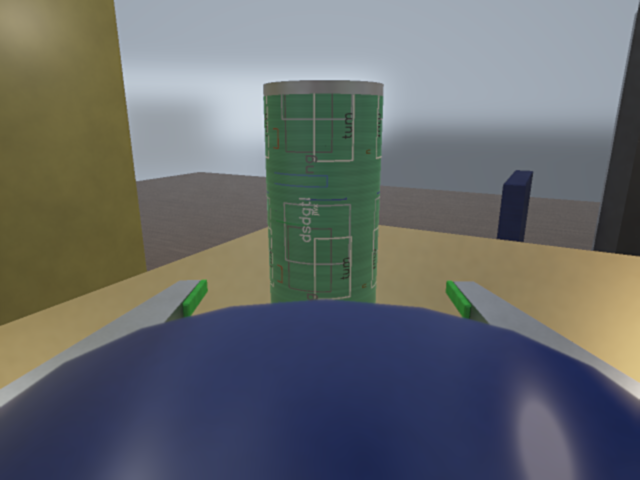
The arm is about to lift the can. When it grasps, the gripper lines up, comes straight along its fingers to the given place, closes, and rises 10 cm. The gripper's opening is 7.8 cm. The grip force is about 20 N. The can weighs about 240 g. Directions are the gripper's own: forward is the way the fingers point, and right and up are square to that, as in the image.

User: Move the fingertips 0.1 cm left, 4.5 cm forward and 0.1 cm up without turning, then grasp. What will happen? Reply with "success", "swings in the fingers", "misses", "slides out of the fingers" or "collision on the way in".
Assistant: slides out of the fingers

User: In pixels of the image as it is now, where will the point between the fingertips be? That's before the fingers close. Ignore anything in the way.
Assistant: (324, 244)

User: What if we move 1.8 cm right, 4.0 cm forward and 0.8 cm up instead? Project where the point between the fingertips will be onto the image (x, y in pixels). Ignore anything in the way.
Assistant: (369, 232)

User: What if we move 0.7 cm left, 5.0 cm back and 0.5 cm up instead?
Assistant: (294, 356)

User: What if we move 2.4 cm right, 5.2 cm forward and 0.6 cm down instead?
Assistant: (380, 254)

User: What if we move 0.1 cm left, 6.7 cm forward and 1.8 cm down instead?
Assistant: (324, 268)

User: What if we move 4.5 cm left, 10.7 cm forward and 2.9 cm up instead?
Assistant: (245, 162)

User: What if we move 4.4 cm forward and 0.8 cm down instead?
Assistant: (326, 264)

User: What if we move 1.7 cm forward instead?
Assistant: (326, 268)
